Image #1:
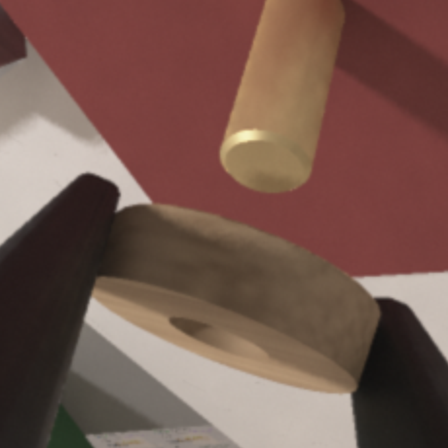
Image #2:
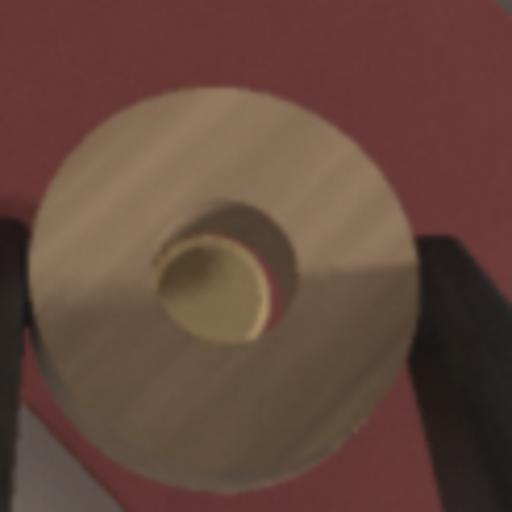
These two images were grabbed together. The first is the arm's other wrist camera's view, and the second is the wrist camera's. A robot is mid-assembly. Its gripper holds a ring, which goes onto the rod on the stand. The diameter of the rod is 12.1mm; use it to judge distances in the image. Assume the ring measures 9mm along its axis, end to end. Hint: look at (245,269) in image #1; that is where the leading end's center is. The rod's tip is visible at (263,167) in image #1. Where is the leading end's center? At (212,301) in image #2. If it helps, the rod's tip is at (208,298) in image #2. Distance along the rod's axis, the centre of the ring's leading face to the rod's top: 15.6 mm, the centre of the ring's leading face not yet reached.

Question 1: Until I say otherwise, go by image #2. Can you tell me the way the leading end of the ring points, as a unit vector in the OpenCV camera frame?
[-0.09, 0.45, 0.89]

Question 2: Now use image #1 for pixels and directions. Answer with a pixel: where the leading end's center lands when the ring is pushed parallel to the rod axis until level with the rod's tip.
(270,170)

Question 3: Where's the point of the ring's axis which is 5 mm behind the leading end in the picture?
(230,308)

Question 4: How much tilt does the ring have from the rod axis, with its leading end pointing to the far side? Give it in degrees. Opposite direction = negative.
-17

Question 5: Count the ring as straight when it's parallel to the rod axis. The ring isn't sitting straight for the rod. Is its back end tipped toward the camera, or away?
Away

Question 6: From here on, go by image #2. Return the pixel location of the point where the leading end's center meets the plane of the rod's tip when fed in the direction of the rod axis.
(199,298)

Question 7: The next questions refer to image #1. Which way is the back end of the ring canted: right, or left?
It's canted left.

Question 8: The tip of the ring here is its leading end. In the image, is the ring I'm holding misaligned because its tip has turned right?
Yes

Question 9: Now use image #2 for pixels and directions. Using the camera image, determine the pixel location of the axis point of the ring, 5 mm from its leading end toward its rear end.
(219,284)

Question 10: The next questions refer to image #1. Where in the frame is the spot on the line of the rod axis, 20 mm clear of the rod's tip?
(229,297)

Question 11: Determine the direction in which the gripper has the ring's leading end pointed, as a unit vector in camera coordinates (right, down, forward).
[0.35, -0.88, 0.32]

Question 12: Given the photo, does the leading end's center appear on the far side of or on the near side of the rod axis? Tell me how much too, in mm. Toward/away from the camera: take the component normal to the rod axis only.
0.2 mm to the far side

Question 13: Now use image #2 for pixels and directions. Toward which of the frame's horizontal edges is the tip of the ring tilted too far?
Toward the bottom edge

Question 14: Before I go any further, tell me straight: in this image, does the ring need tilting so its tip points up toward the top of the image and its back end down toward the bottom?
Yes
